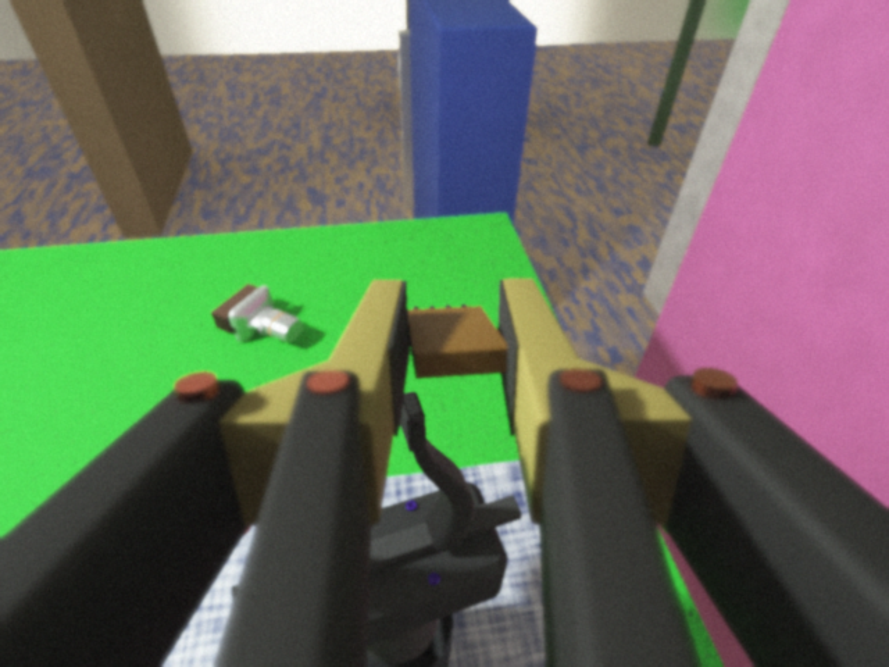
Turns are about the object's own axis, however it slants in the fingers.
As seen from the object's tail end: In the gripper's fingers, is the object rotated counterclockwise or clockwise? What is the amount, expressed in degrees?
counterclockwise, 1 degree

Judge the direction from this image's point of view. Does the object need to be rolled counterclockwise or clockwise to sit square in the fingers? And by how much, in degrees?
clockwise, 1 degree
